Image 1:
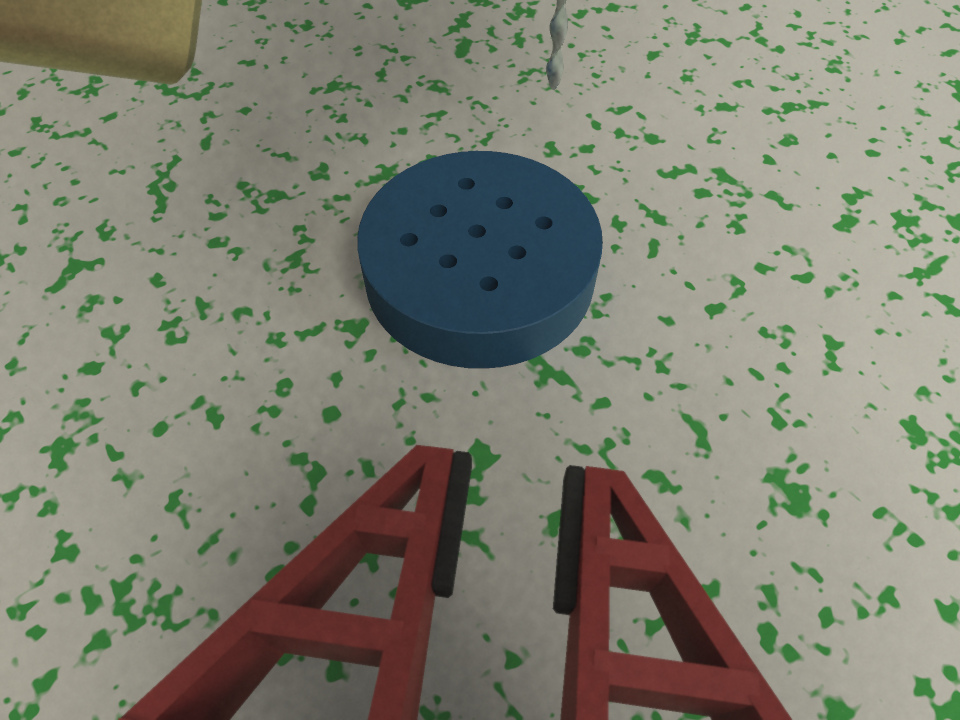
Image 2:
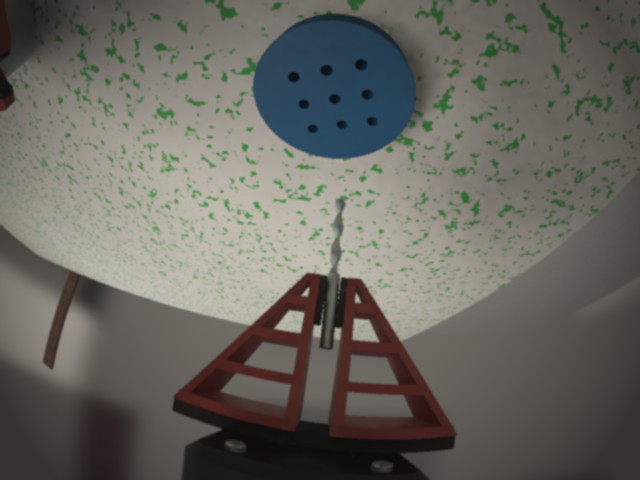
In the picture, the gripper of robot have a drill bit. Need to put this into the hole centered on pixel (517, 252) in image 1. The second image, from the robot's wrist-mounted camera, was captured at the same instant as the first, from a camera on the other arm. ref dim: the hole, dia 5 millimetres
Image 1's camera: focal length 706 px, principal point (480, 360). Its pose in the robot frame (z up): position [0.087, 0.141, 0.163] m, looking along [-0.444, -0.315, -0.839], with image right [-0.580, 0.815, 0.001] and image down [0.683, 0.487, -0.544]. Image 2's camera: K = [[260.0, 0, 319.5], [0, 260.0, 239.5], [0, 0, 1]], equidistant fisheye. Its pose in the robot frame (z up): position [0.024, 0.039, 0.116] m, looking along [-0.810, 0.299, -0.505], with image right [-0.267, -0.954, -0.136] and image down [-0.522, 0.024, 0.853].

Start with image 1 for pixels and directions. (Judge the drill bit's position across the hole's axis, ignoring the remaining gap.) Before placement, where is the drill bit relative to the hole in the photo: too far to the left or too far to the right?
It's too far to the right.

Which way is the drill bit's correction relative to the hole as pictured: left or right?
Left

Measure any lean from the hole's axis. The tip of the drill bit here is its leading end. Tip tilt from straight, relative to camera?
2° toward the camera.

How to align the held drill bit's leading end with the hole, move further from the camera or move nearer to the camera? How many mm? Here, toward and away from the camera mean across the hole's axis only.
33 mm nearer

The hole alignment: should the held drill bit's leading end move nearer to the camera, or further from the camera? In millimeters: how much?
33 mm nearer
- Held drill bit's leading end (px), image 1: (552, 85)
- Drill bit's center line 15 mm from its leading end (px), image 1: (558, 31)
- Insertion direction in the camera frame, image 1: [0.00, 0.54, 0.84]
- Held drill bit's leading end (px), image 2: (340, 200)
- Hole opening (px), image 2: (304, 104)
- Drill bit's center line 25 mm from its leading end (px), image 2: (335, 254)
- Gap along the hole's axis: 29 mm
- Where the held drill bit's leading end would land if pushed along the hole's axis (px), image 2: (345, 155)
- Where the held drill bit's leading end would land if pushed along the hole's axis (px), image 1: (544, 170)
